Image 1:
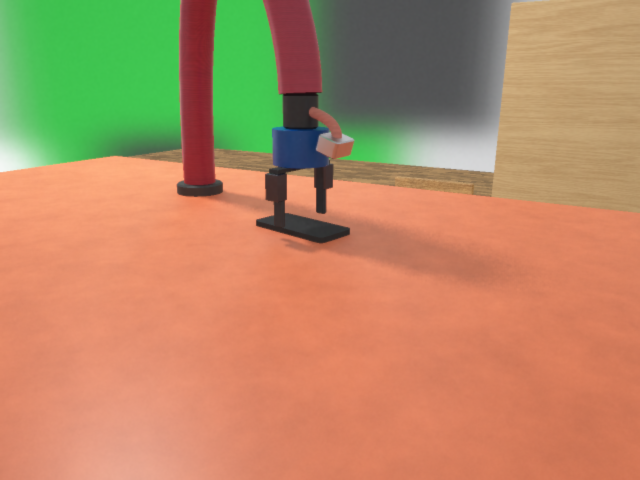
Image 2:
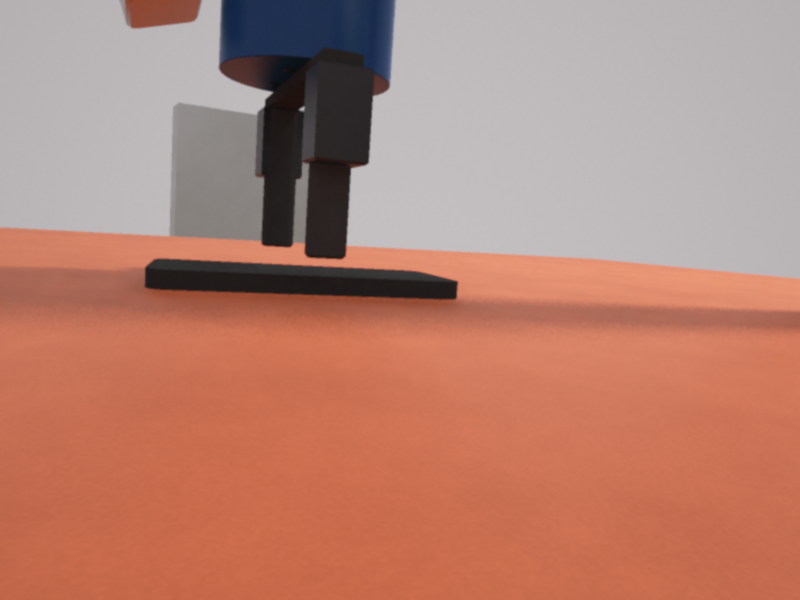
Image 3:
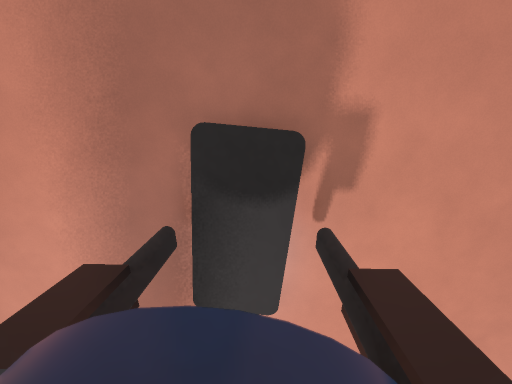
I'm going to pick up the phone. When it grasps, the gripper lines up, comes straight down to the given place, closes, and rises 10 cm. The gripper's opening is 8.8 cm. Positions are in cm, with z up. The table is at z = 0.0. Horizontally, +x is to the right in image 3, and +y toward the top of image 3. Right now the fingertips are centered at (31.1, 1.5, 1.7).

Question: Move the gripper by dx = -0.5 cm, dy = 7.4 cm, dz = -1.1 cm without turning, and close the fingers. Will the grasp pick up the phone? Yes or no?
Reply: No

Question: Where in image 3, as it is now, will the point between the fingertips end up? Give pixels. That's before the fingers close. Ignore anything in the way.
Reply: (235, 114)

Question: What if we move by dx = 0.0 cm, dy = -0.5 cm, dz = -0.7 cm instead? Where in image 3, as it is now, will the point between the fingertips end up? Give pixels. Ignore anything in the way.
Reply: (246, 239)

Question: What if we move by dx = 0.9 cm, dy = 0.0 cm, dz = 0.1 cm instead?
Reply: (260, 239)

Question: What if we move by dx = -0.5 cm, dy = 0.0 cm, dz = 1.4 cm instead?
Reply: (234, 252)
